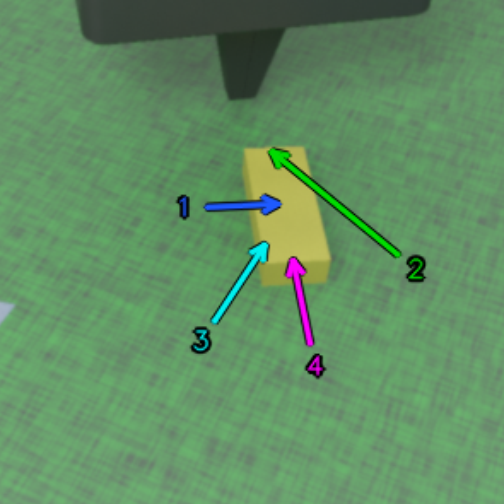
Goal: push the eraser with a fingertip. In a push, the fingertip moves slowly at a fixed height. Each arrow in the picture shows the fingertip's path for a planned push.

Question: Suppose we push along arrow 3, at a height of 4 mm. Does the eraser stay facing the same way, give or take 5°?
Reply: No
